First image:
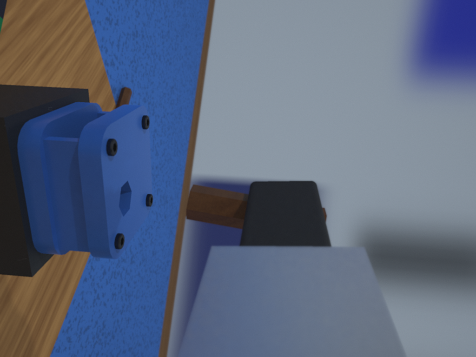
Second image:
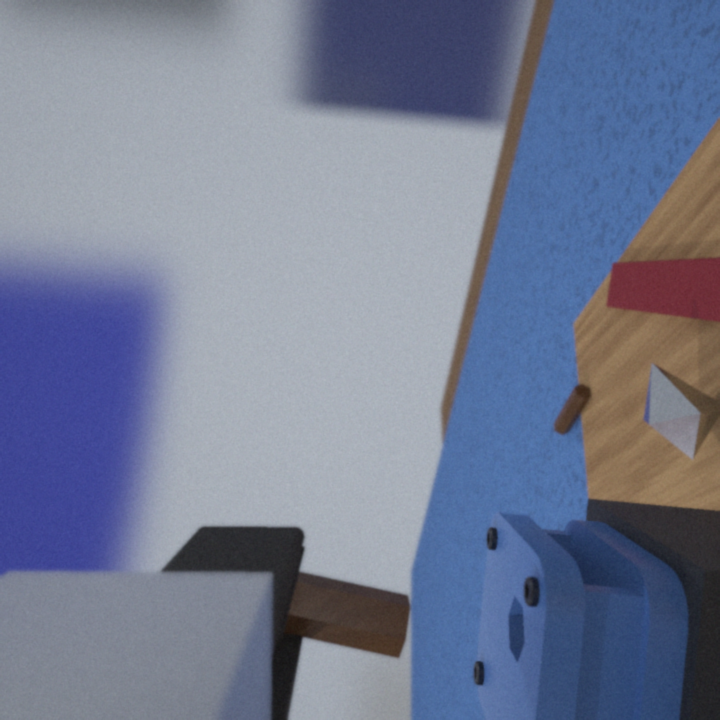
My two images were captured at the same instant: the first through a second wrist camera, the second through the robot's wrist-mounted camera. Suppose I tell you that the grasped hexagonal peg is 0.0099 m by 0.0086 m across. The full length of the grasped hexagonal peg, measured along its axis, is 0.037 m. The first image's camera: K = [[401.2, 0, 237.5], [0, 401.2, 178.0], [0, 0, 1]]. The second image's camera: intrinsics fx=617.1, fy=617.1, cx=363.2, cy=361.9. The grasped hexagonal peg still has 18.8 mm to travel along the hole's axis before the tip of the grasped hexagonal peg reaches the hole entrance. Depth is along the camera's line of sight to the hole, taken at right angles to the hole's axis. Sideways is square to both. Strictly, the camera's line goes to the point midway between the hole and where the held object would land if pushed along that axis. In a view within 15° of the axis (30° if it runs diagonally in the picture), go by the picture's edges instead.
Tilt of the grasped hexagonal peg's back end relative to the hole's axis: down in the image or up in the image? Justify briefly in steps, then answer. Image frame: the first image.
Tip at (189, 201)
10 mm back along its center line: (224, 207)
If it were straight, that would be at (225, 204)
The difference has a component of 3.9 px down in the image
At about 3.6 px/mm, that's 3.9 / 3.6 = 1.1 mm
Its back end leans asin(1.1 / 10) = 6° that way, so its tip points up in the image
So: down
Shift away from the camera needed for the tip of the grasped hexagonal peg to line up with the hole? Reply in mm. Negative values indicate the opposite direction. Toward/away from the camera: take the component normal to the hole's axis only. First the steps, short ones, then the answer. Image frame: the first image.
The first image: tip at (189, 201), hole at (125, 198)
The second image: tip at (403, 626), hole at (516, 628)
Let g be the gap along the axis, d the offset away from the first image's camera, and s the offset downward in the first image
s ≈ -0.4 mm
In the first image it looks 17.3 mm out along the axis: 0.94 g + 0.33 d = 17.3
In the second image it looks 1.2 mm across the axis (down is positive): -0.74 d - 0.67 s = 1.2
Solving: g = 18.8 mm, d = -1.3 mm
So: 1.3
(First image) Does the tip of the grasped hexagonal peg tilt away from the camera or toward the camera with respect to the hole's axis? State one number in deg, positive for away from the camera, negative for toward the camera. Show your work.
If it were straight, the grasped hexagonal peg would be seen about 79° from end-on
It's seen about 83° from end-on
Its back end leans 83 - 79 = 4° away from the camera, so its tip points toward the camera
So: -4
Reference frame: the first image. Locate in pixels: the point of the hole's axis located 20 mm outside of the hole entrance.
(194, 203)
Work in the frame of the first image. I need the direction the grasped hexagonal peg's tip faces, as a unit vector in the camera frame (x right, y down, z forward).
[-0.98, -0.18, 0.02]
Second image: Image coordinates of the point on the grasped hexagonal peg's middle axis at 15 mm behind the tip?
(315, 606)
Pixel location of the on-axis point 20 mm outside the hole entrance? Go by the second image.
(396, 617)
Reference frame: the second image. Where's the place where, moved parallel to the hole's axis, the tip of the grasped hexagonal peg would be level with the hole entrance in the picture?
(516, 636)
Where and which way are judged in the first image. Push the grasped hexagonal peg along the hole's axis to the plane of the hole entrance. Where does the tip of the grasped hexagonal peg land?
(124, 196)
